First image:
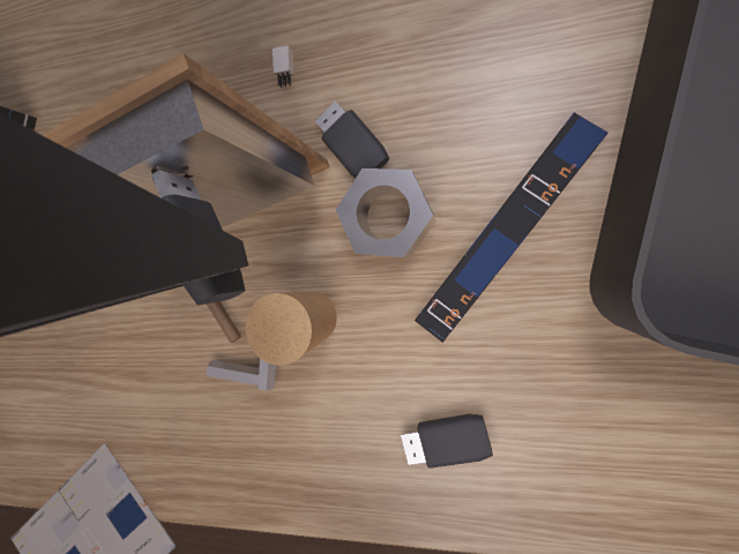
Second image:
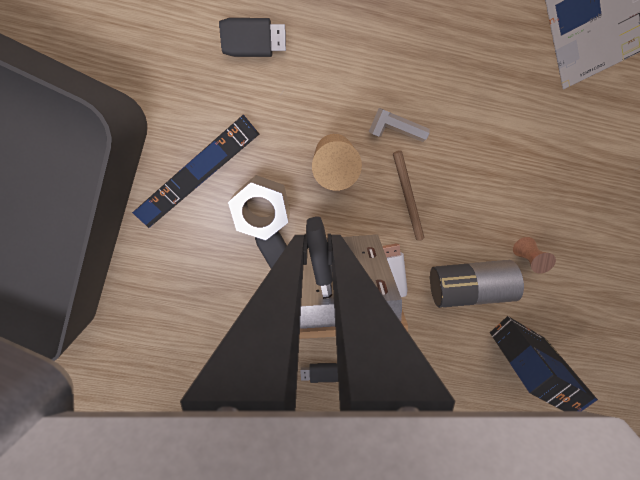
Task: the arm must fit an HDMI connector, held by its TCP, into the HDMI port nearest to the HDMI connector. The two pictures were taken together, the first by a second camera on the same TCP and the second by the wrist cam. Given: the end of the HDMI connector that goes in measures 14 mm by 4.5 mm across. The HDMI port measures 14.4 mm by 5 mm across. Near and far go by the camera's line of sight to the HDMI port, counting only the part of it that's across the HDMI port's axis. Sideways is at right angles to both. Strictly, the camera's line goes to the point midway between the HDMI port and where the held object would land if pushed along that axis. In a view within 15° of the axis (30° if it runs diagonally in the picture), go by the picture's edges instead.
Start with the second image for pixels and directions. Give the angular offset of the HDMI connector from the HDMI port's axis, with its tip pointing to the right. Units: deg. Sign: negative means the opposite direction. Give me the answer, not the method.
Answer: 6
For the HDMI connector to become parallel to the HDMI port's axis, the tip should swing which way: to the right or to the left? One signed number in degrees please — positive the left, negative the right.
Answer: 6
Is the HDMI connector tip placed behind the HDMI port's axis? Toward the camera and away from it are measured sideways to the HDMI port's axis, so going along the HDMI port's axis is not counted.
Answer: No
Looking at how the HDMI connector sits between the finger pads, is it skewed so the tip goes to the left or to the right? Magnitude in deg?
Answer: 11 deg right
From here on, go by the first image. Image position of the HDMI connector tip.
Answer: (170, 178)
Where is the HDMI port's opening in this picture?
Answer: (171, 174)
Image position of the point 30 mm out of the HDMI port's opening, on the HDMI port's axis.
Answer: (201, 267)
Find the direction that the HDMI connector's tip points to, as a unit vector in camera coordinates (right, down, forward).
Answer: [-0.43, -0.90, 0.09]
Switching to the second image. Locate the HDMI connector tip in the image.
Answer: (327, 289)
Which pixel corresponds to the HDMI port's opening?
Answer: (327, 290)
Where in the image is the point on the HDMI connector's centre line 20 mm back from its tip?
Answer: (320, 257)
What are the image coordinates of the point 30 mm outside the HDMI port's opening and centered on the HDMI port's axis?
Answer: (323, 241)
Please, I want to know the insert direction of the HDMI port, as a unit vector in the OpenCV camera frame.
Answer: [0.08, 0.90, 0.42]
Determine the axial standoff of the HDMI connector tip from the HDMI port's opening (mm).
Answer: 1.4
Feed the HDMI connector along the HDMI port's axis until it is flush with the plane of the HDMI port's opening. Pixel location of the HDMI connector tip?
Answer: (327, 291)
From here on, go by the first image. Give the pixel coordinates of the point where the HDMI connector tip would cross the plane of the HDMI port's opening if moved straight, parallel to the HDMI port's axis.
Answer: (169, 173)
